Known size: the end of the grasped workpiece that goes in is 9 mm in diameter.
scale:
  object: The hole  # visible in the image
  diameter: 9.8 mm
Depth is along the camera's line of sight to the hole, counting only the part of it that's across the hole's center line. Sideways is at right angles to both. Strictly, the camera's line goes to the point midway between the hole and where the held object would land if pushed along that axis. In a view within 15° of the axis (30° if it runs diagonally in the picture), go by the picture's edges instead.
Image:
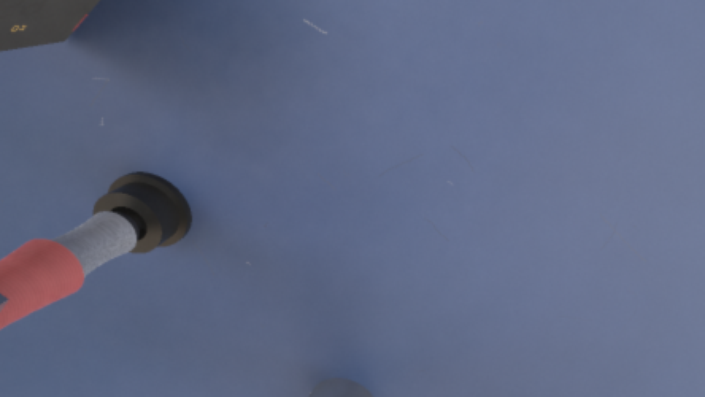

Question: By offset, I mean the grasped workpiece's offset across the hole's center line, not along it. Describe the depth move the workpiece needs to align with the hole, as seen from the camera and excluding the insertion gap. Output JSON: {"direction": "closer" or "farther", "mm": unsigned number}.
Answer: {"direction": "farther", "mm": 2}
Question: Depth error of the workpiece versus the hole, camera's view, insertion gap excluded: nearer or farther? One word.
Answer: nearer
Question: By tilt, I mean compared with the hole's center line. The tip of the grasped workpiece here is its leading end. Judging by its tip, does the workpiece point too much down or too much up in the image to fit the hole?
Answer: down
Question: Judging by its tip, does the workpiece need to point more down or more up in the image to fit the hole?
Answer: up
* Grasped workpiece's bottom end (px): [131, 222]
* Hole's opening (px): [127, 223]
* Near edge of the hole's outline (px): [140, 215]
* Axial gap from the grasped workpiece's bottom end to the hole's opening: 0 mm
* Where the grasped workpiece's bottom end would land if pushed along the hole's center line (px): [132, 221]
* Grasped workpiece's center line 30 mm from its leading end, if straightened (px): [18, 291]
